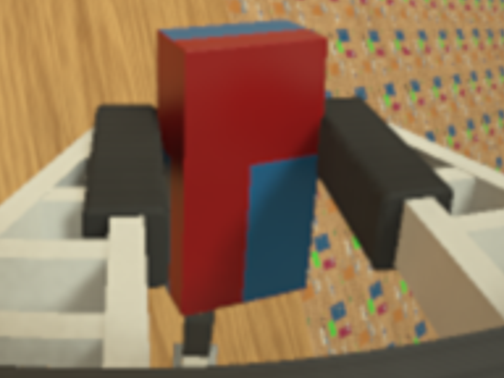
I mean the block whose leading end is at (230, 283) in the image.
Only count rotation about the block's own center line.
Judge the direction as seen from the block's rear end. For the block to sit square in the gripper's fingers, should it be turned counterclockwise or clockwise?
clockwise
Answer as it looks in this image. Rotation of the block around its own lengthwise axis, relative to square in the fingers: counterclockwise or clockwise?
counterclockwise
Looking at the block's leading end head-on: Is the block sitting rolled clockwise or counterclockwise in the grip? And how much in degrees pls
clockwise, 14.6 deg
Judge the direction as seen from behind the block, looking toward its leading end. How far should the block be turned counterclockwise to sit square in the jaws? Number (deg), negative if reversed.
-14.6
